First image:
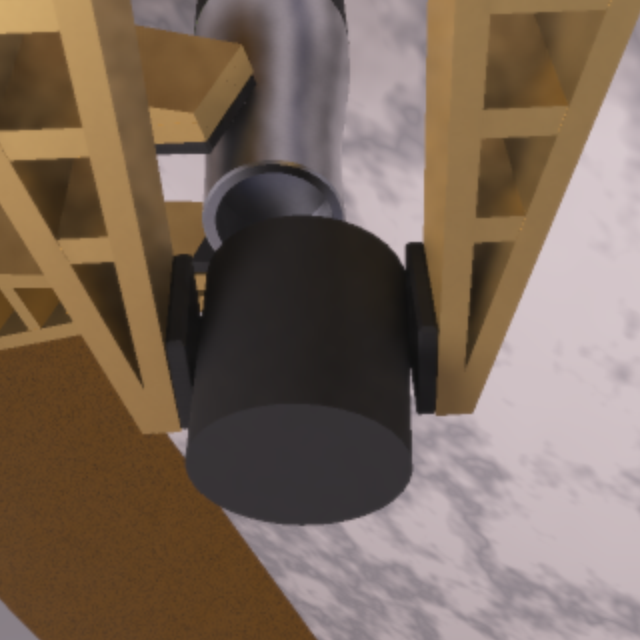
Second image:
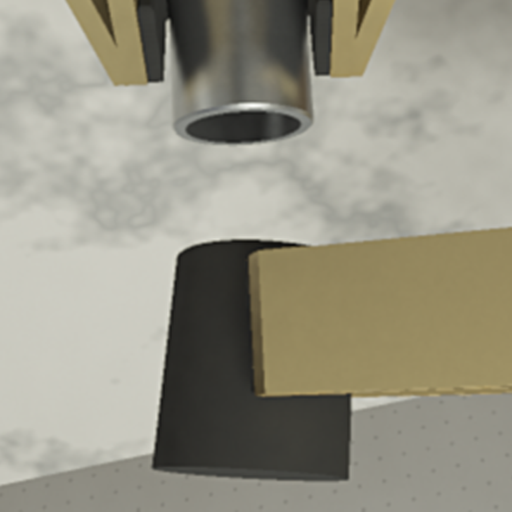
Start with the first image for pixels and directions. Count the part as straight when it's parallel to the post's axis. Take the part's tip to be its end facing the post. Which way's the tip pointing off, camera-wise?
Toward the camera.

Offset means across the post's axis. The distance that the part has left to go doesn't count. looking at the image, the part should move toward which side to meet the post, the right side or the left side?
the left side

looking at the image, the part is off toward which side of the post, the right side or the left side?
the right side

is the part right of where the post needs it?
yes

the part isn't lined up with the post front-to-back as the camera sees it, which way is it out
forward, toward the camera

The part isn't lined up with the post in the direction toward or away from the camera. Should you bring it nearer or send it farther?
Farther

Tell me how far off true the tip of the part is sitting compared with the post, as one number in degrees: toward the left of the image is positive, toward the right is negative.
-4°
